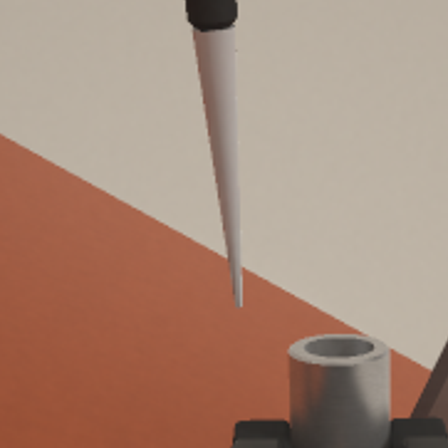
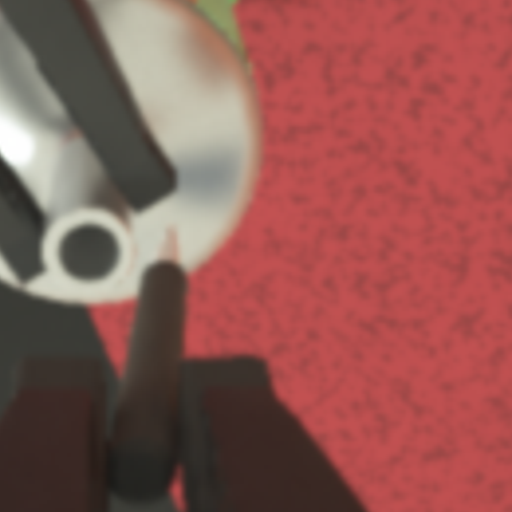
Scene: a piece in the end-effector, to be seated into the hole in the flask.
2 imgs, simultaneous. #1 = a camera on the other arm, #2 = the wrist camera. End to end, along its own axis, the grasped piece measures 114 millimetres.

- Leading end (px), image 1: [238, 306]
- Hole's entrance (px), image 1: [338, 347]
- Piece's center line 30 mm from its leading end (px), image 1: [219, 88]
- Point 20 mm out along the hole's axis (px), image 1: [337, 204]
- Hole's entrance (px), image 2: [89, 252]
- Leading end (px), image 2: [171, 226]
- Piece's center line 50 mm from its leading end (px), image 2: [161, 303]
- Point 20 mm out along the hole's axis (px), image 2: [88, 302]
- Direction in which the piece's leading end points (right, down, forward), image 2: [0.08, -0.24, 0.97]
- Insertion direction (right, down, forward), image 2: [0.01, -0.40, 0.92]
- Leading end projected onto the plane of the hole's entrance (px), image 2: [169, 213]
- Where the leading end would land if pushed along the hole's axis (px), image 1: [240, 346]

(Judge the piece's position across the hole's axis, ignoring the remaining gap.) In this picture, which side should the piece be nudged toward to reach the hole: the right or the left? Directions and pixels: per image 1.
It should be nudged toward the right.

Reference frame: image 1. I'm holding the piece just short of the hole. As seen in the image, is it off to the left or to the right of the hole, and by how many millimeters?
To the left, 13.9 mm

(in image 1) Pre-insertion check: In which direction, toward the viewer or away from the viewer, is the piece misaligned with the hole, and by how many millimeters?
Away from the viewer, 1.6 mm

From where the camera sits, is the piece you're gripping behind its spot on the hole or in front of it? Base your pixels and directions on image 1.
Behind

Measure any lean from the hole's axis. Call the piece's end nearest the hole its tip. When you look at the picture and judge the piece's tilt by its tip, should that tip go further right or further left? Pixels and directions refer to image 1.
The tip should go further left.

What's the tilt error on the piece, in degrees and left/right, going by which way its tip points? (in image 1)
2° right

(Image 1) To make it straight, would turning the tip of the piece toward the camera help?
Yes

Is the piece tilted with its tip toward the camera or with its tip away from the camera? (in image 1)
It's tilted 10° with its tip away from the camera.
